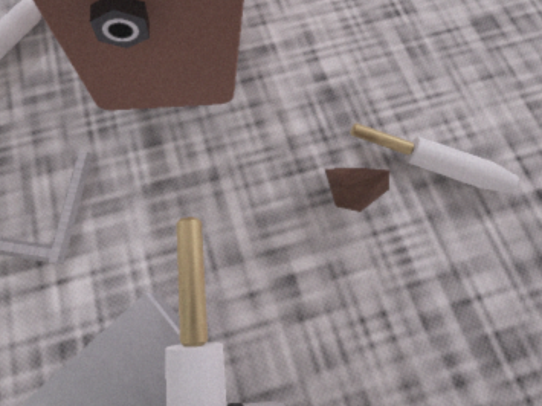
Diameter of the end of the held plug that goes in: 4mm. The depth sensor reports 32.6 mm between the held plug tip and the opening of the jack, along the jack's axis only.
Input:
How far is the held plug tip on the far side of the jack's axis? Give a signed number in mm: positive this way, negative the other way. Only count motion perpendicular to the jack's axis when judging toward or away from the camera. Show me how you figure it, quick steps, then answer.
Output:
Leading end at (188,218), jack at (120,30)
Gap along the axis ≈ 32.6 mm
Pushed straight in, it lands at (181,43)
Its miss has a component of 11.0 px away from the camera
Scale that way ≈ 3.44 px/mm
Offset = 11.0 / 3.44 = 3.2 mm
Answer: 3.2
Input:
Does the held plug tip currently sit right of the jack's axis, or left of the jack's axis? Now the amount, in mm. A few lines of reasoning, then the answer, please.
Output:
Leading end at (188,218), jack at (120,30)
Gap along the axis ≈ 32.6 mm
Pushed straight in, it lands at (181,43)
Its miss has a component of 60.9 px right
Scale that way ≈ 5.64 px/mm
Offset = 60.9 / 5.64 = 10.8 mm
Answer: Right, 10.8 mm
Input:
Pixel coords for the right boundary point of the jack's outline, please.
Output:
(133,30)
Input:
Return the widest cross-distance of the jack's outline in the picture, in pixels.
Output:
26 px
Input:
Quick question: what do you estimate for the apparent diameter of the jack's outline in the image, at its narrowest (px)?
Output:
16 px
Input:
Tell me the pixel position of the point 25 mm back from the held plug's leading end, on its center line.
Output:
(196,403)
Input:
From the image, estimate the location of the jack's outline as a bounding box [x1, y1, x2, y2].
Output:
[107, 22, 133, 38]
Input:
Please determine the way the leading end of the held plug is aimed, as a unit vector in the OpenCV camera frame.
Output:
[-0.06, -0.94, 0.35]
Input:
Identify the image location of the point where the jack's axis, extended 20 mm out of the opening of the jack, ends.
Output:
(118,136)
